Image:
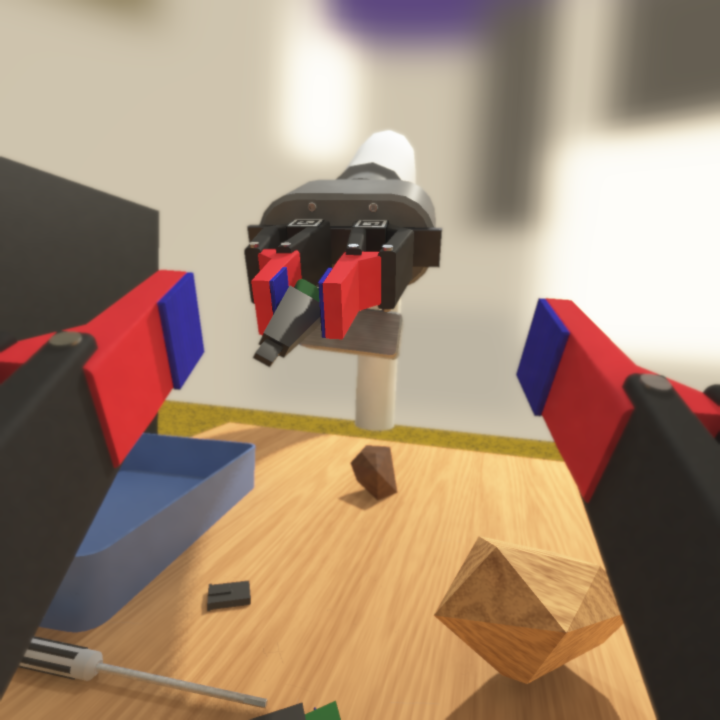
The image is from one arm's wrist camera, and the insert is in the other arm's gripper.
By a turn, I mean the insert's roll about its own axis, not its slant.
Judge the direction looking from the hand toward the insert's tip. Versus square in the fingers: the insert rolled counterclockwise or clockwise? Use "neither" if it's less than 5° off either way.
counterclockwise
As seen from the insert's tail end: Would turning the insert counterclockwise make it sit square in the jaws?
no
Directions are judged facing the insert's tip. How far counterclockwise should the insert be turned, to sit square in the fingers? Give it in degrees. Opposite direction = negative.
29
